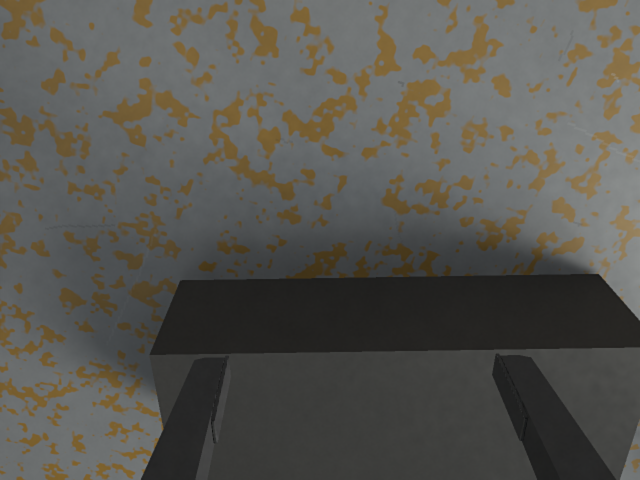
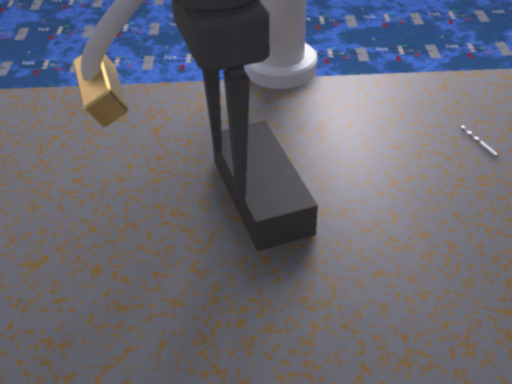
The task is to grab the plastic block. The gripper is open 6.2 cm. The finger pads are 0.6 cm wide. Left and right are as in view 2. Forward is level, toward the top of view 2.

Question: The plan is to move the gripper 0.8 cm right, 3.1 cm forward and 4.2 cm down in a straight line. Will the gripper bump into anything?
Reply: Yes
